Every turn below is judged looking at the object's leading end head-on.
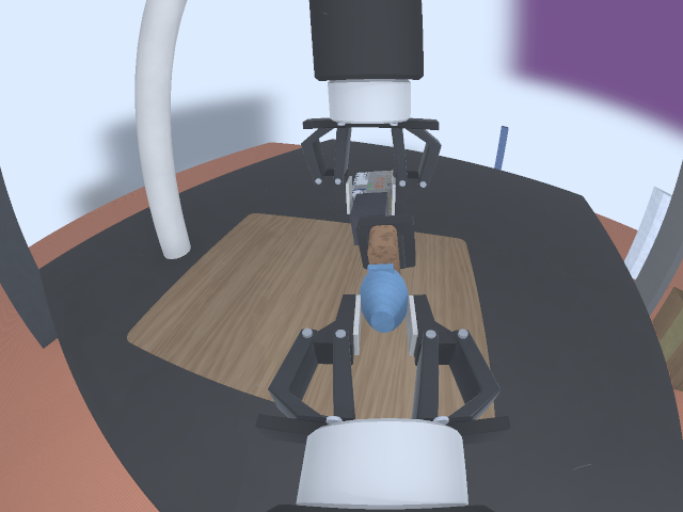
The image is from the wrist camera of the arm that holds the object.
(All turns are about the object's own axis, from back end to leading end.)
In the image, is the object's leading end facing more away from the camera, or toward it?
Away
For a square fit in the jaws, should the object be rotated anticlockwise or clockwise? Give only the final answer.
Anticlockwise
